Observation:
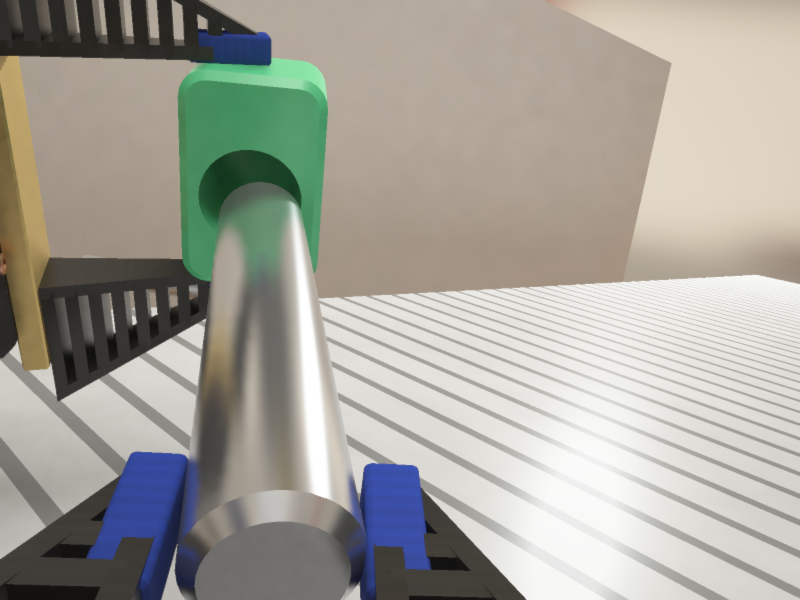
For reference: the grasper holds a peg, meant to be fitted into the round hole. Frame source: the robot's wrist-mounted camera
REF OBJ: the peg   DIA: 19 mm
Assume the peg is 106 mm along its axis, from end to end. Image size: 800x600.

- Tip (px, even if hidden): [261, 219]

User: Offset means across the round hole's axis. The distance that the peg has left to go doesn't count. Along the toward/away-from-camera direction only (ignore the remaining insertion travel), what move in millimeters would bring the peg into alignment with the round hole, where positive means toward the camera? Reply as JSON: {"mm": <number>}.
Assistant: {"mm": 3.1}

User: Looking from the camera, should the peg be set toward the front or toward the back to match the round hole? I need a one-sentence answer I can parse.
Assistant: It should be set toward the front.

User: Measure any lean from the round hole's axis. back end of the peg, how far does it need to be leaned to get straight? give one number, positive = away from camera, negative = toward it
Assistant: +2°

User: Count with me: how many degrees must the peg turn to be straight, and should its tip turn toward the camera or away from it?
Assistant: 2 degrees, toward the camera.
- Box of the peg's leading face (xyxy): [228, 188, 293, 249]
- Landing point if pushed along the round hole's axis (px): [261, 214]
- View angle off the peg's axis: 19 degrees
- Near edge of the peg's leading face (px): [267, 188]
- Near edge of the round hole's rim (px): [260, 151]
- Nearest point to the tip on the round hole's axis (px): [249, 203]

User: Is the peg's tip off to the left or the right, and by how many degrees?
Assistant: The left, 4°

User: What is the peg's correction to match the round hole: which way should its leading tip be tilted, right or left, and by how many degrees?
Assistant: Right, 4 degrees
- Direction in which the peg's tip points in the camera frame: [-0.19, -0.44, 0.88]

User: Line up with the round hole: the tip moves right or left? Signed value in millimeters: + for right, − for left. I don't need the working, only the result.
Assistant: -3.2

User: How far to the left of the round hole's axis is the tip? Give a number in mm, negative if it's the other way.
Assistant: -3.2
